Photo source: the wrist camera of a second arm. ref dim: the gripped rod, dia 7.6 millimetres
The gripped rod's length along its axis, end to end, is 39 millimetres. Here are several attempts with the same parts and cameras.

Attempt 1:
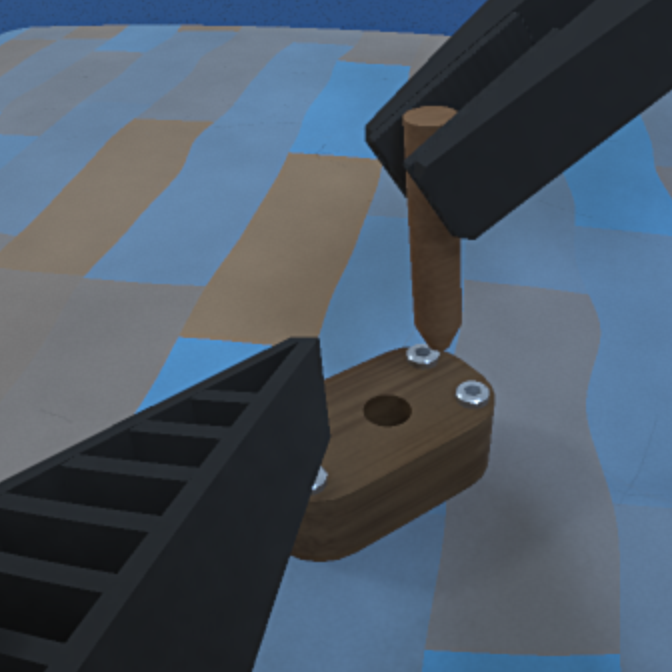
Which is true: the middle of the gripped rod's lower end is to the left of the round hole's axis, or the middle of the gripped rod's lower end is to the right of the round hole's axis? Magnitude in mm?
8.0 mm right
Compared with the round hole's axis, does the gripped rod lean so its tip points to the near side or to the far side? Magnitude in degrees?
1° to the far side
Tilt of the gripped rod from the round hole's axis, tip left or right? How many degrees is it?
4° right
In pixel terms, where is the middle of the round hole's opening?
(387,410)
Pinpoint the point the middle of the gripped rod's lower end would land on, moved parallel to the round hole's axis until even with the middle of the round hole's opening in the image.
(436,387)

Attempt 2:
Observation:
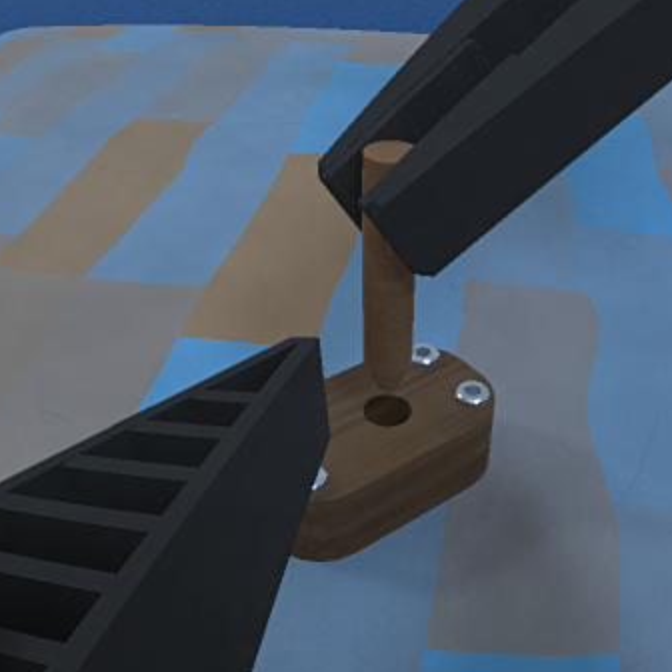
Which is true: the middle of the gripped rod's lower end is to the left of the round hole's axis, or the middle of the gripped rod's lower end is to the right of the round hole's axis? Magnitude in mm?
0.0 mm
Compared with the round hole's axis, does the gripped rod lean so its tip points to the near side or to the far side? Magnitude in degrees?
0°
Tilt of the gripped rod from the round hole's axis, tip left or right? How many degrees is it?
0°
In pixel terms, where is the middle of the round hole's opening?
(387,410)
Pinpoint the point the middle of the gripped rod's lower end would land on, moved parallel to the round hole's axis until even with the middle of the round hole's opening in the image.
(387,410)

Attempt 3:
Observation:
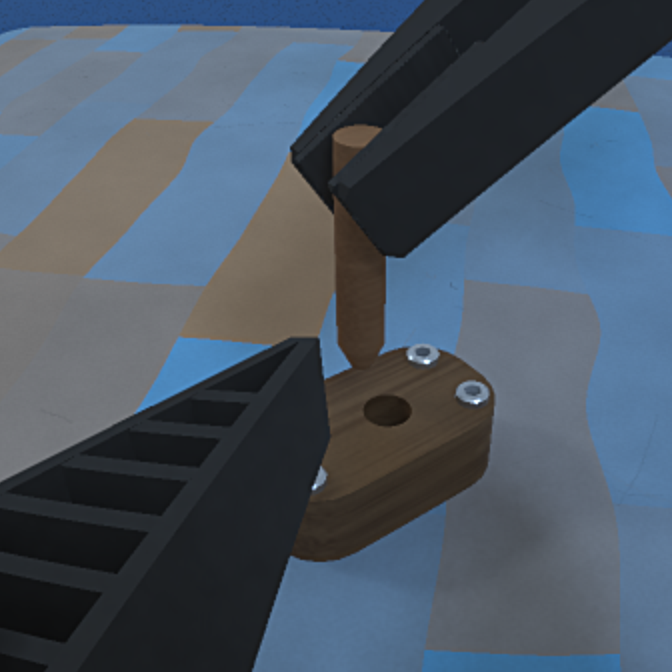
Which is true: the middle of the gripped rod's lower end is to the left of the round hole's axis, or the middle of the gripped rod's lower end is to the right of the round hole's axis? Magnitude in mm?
4.1 mm left
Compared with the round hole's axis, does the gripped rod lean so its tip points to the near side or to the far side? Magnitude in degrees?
1° to the far side
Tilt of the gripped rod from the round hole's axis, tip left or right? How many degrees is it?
0°
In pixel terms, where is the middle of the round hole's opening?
(387,410)
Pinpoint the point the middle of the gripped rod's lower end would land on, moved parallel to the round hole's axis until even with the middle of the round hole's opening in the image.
(362,393)

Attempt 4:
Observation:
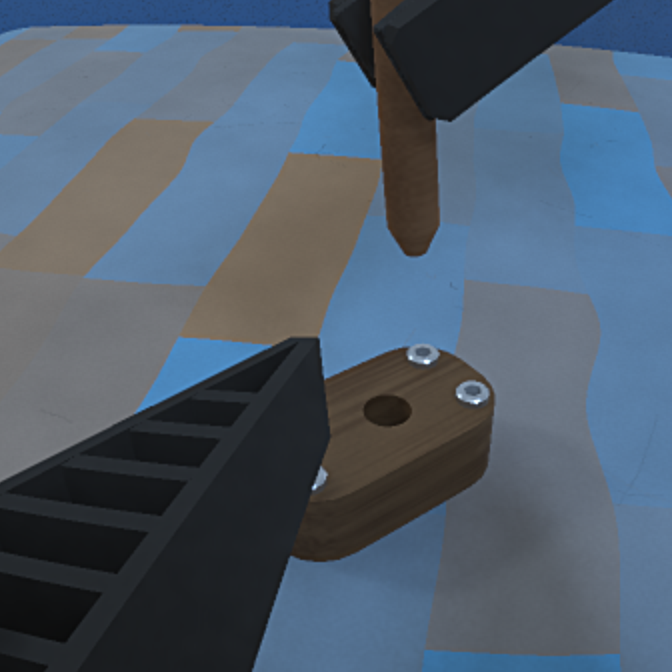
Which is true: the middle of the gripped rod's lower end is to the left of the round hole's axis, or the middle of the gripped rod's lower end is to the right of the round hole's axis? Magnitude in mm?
3.7 mm right
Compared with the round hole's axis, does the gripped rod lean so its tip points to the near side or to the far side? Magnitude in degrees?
3° to the far side
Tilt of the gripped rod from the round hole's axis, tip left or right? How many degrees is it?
5° right
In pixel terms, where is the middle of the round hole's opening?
(387,410)
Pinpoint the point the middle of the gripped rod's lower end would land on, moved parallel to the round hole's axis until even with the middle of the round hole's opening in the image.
(410,398)

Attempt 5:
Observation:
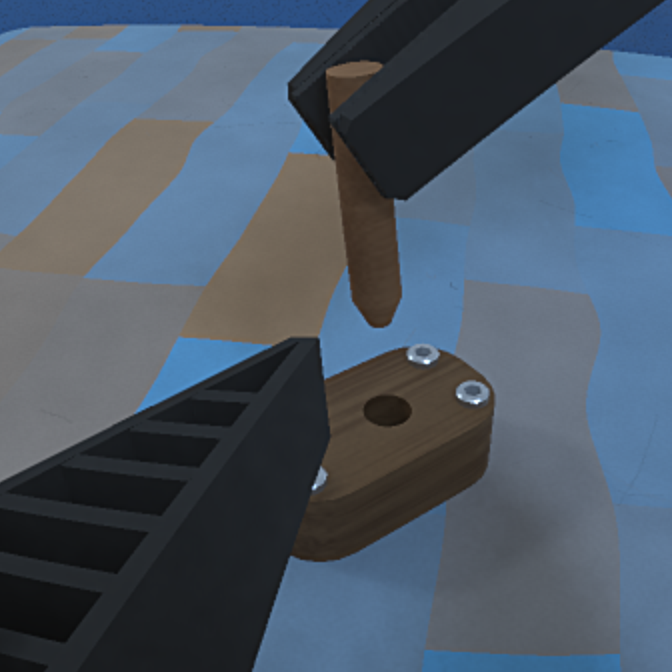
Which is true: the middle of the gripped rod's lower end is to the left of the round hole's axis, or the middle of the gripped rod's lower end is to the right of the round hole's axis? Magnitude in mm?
1.2 mm left
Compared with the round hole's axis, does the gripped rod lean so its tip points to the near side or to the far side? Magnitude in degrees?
2° to the near side
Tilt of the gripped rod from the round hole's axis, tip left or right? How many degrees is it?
6° right
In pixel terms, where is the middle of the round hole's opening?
(387,410)
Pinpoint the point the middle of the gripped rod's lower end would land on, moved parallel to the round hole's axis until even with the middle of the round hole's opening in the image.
(379,402)

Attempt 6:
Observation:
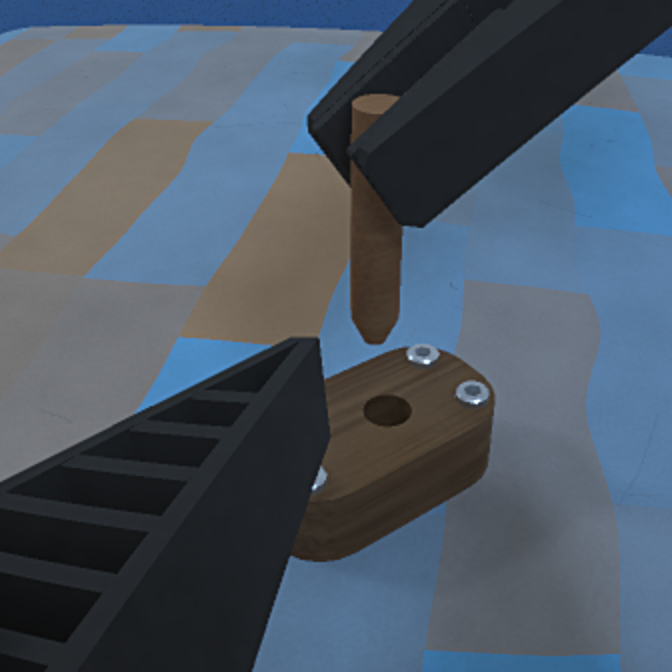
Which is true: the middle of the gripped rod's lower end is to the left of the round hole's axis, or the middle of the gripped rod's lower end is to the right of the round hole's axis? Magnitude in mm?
2.0 mm left
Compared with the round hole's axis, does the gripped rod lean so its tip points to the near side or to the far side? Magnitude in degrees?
1° to the far side
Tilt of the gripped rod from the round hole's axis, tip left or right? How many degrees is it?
1° left
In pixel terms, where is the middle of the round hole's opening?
(387,410)
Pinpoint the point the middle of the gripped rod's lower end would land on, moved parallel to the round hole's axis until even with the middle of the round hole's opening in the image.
(374,391)

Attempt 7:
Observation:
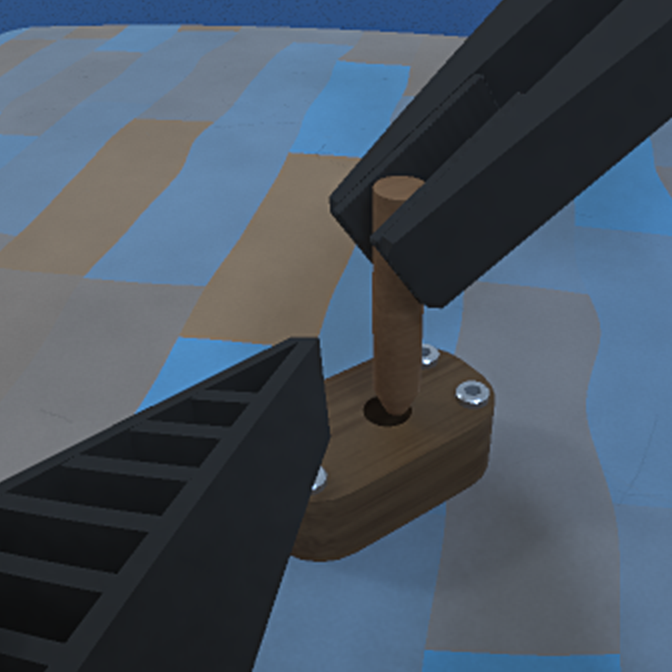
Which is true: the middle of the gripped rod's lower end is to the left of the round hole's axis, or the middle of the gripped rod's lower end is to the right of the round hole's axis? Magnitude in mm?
1.5 mm right
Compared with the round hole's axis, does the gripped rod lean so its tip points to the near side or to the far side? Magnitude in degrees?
0°
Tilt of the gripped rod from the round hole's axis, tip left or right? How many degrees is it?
0°
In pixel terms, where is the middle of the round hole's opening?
(387,410)
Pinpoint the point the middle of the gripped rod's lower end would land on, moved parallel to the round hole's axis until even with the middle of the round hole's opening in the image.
(396,408)

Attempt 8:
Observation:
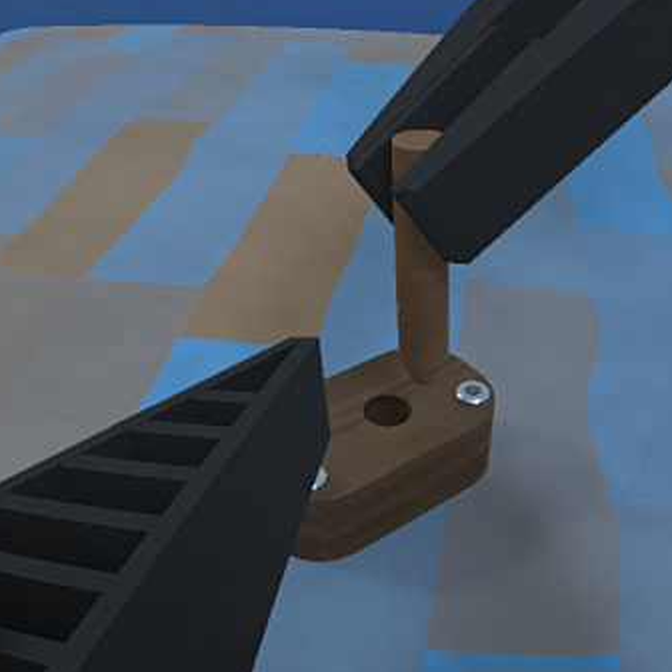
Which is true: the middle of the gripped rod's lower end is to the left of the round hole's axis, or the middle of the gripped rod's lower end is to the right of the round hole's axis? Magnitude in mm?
5.7 mm right
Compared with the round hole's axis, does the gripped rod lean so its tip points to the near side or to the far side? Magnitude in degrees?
1° to the near side
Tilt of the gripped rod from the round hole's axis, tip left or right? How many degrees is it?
3° right
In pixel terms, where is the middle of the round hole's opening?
(387,410)
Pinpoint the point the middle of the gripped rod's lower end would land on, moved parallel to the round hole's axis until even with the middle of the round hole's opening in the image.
(422,414)
